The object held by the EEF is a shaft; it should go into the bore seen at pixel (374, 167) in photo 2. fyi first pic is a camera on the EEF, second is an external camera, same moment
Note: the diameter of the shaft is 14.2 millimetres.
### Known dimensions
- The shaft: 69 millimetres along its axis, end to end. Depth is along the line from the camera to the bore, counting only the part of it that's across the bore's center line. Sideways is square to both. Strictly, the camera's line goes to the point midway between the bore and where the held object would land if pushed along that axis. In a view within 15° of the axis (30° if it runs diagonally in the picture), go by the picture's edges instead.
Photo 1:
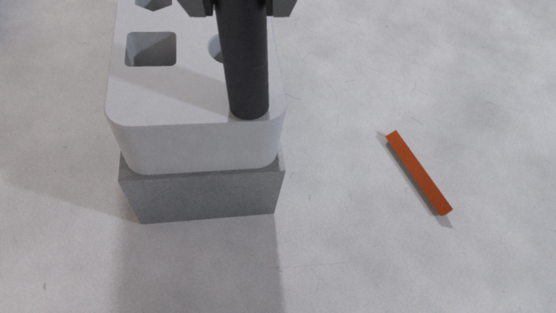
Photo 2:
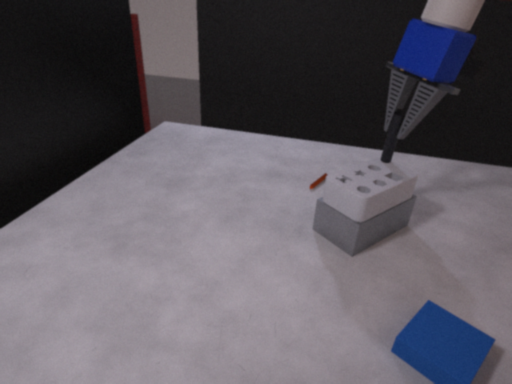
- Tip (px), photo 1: (249, 105)
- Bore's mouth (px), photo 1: (230, 47)
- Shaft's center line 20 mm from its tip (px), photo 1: (245, 60)
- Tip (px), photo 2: (385, 160)
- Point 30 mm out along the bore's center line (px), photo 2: (379, 146)
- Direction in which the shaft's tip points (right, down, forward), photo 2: [-0.02, 0.78, 0.62]
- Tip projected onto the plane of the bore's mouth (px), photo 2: (385, 161)
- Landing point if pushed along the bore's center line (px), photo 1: (249, 107)
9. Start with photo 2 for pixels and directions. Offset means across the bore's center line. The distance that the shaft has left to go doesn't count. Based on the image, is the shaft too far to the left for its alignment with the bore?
No
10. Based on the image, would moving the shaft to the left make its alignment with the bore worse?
No
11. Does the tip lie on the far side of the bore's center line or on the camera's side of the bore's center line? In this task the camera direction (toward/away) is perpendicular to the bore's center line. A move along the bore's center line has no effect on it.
Far side
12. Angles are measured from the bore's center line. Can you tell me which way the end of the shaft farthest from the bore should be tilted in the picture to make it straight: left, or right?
Left
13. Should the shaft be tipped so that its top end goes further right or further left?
left
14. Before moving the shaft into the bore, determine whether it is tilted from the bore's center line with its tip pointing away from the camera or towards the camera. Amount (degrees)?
8.0° away
